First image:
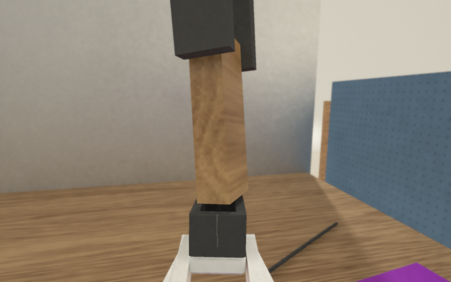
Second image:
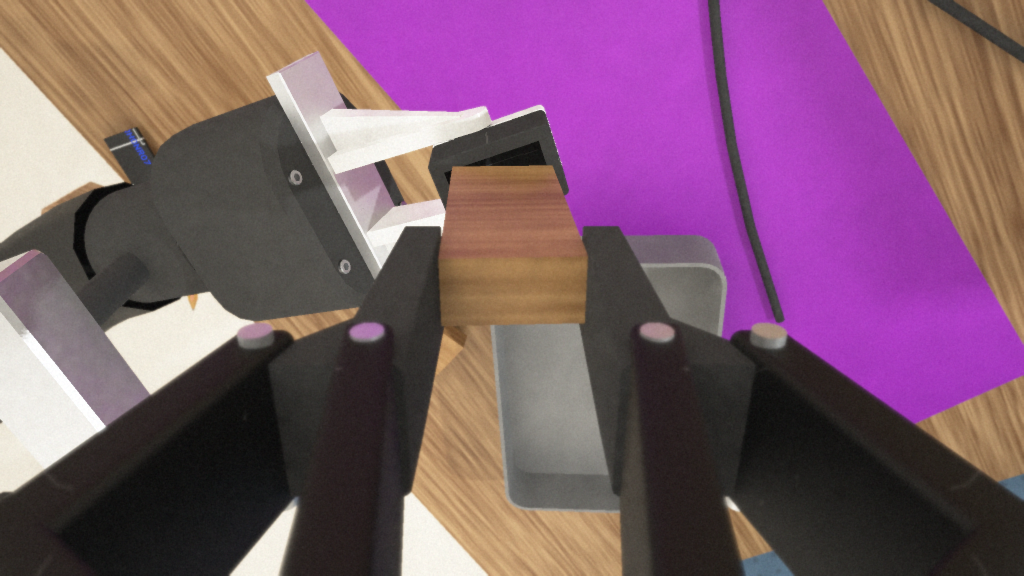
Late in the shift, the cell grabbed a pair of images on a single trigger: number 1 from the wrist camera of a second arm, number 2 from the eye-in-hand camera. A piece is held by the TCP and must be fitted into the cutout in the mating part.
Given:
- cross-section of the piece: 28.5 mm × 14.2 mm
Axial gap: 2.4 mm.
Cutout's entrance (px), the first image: [219, 201]
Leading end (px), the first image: [225, 195]
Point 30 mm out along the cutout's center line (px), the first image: [220, 135]
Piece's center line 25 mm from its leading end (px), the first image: [222, 140]
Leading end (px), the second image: [502, 190]
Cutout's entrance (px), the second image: [499, 179]
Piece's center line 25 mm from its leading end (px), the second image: [505, 217]
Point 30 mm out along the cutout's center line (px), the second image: [500, 220]
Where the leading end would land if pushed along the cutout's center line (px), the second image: [502, 187]
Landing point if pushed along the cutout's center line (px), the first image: [225, 201]
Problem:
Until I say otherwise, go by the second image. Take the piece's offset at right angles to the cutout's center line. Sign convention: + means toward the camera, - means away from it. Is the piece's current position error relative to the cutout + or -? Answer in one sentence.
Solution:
The error is -.
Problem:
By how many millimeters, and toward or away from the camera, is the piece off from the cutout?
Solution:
2.4 mm away from the camera.
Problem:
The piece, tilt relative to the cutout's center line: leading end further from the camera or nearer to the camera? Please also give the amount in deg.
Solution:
5 degrees further
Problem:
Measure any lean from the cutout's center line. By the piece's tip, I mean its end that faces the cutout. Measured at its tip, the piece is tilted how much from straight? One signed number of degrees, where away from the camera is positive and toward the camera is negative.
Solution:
+5°
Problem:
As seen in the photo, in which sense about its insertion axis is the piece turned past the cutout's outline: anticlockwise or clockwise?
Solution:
clockwise
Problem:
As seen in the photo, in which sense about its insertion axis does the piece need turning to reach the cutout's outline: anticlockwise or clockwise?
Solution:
anticlockwise
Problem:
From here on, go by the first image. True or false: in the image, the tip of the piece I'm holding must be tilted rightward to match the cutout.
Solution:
False
